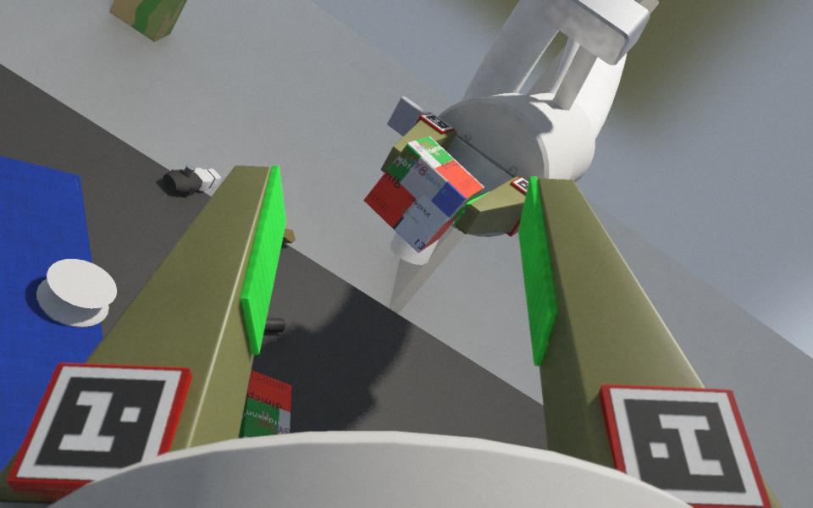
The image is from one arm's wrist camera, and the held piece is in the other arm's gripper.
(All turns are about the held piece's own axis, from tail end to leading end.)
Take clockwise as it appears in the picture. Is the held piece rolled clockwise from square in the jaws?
yes
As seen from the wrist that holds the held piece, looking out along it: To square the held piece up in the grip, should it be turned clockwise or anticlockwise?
clockwise
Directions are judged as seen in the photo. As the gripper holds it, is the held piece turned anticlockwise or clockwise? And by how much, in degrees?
8° clockwise
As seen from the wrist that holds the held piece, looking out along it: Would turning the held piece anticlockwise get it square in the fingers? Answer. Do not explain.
no
